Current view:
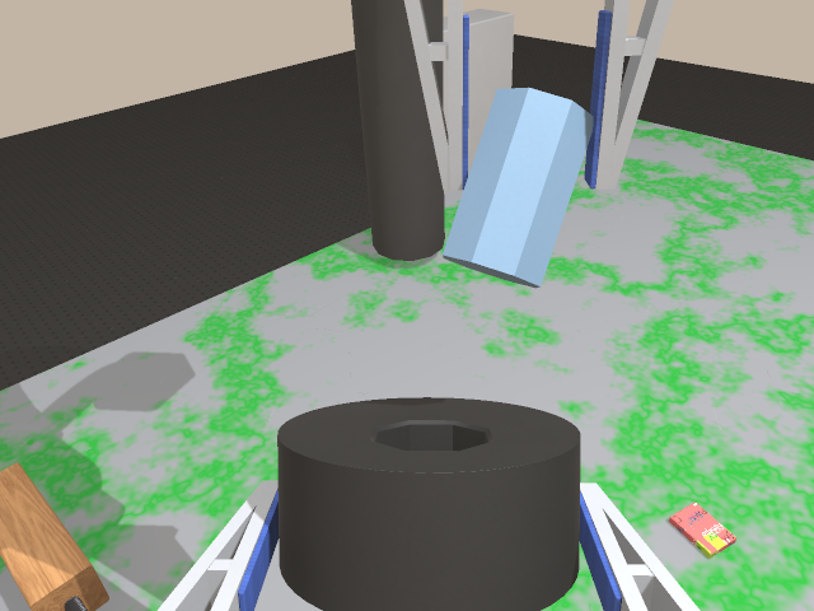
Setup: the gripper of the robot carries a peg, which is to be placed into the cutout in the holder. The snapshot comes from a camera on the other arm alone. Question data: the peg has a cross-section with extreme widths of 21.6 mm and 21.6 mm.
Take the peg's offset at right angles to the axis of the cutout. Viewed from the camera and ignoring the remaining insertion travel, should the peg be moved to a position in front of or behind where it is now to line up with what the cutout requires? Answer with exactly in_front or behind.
in_front

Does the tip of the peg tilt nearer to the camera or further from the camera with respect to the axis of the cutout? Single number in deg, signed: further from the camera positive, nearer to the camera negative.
-4

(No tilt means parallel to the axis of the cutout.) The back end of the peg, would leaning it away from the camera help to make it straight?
No

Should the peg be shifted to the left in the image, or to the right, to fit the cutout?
It should be shifted to the left.

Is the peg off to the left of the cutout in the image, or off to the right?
It's off to the right.

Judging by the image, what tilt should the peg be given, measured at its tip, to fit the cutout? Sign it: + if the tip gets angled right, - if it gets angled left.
18°

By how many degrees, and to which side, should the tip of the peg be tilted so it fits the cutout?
18° to the right

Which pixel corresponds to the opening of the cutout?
(431, 434)

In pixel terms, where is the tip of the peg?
(490, 272)

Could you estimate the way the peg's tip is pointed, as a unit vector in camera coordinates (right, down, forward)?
[-0.31, 0.95, 0.02]

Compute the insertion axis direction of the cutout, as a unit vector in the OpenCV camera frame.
[0.00, 1.00, 0.06]

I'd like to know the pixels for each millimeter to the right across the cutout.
5.0

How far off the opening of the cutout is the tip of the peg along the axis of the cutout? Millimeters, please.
32.4 mm

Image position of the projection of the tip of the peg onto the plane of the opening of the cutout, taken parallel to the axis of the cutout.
(489, 420)

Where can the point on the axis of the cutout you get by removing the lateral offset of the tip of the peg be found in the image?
(431, 272)
